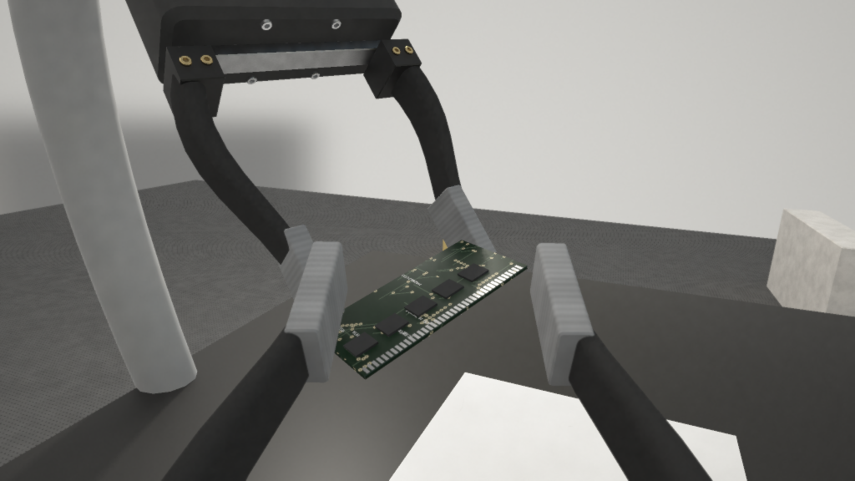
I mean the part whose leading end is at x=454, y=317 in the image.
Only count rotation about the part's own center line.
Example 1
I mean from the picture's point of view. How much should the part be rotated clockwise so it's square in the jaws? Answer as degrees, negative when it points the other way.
12
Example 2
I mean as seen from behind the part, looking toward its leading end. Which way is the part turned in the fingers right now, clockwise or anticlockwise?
Clockwise
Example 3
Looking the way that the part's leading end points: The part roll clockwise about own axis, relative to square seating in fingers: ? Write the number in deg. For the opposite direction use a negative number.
12
